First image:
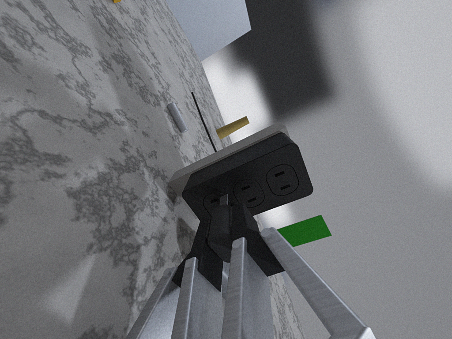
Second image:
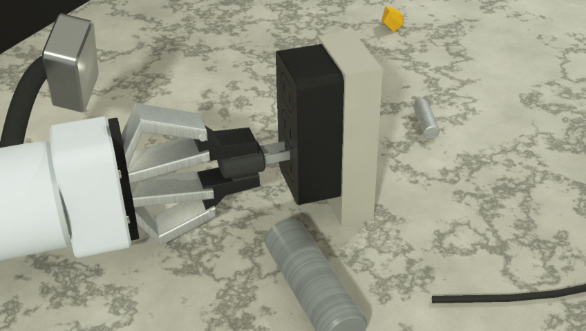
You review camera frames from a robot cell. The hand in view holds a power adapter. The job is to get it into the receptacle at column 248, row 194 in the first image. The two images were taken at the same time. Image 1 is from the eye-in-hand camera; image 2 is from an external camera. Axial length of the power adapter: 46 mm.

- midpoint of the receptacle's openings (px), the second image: [287, 128]
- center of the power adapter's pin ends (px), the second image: [287, 150]
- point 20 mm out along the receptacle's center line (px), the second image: [258, 134]
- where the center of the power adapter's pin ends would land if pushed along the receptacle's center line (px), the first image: [228, 201]
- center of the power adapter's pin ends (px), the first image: [228, 201]
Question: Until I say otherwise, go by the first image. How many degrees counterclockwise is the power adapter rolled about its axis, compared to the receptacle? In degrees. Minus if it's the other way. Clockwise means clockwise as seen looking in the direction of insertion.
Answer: 4
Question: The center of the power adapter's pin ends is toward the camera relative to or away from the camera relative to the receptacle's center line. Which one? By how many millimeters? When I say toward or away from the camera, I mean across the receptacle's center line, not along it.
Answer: away, 6.2 mm
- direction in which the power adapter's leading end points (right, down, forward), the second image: [0.96, -0.18, 0.22]
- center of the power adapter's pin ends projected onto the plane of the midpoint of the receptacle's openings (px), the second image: [287, 150]
